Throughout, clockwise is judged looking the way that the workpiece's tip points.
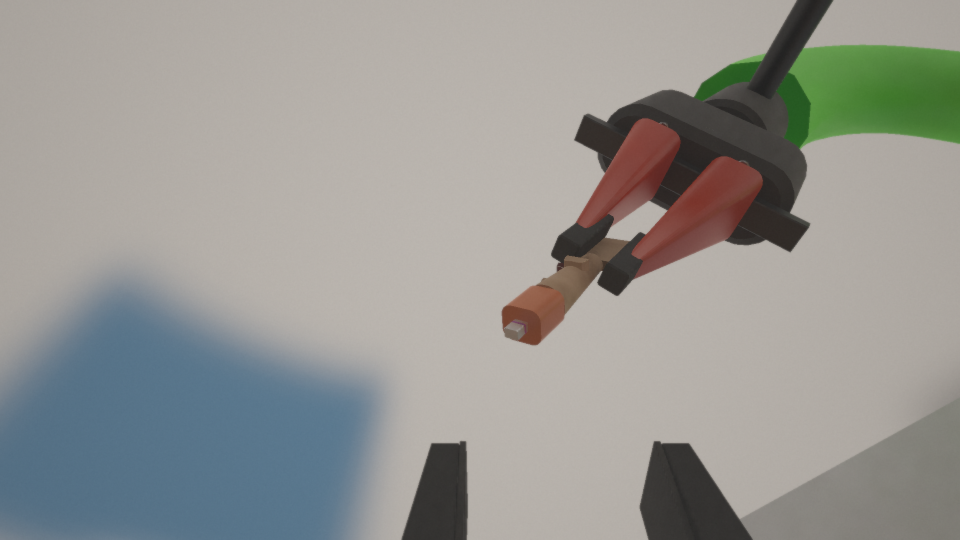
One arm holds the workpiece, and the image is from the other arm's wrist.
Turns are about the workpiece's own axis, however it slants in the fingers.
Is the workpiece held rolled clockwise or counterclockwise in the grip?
clockwise
